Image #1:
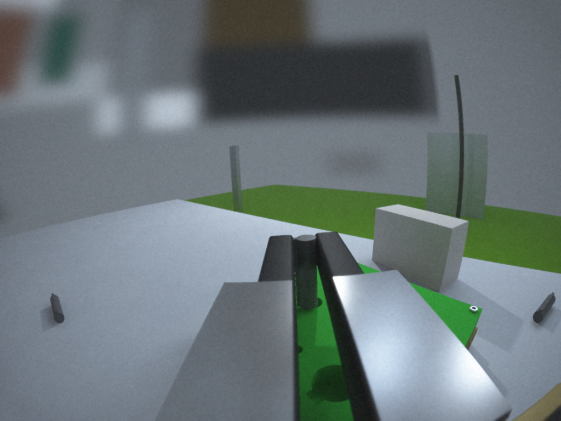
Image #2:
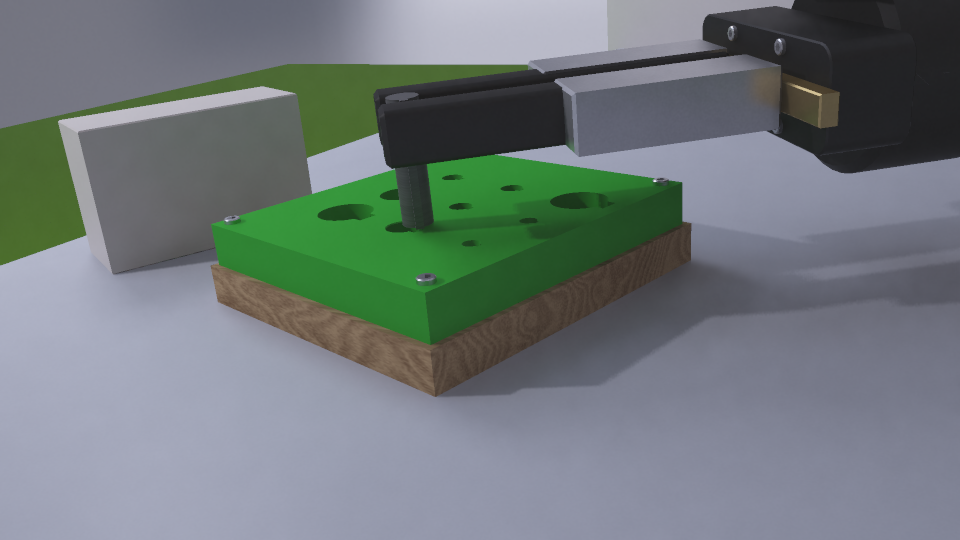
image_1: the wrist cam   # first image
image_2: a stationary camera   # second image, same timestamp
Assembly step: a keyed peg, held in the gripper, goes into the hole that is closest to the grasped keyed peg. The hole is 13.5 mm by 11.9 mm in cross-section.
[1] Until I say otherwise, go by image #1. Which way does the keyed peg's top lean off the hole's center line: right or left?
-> left

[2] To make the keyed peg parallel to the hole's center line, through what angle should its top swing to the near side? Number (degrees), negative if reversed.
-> +1

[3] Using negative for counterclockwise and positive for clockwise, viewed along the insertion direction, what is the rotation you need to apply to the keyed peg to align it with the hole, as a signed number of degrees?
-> -36°

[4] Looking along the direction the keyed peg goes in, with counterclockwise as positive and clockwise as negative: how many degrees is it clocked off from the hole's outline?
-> -36°

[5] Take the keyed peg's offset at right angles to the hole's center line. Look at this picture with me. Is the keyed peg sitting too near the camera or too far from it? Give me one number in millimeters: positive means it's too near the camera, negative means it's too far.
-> +5.0 mm

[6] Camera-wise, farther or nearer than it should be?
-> Nearer

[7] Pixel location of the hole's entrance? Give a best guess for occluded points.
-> (312, 302)

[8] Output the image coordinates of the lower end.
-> (308, 304)

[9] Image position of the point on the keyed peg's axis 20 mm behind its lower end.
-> (307, 274)

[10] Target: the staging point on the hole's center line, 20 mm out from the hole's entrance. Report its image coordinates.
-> (312, 273)

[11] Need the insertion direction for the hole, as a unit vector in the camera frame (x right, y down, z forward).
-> [0.04, 0.97, 0.22]

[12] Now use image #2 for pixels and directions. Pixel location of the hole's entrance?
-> (403, 226)

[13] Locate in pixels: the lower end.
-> (418, 222)

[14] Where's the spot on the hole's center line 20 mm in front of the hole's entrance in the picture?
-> (396, 167)

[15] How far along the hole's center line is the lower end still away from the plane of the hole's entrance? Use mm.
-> 1.5 mm

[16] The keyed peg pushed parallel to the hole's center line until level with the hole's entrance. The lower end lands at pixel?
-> (418, 226)

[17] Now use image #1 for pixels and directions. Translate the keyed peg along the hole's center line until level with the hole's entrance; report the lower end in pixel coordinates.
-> (308, 306)
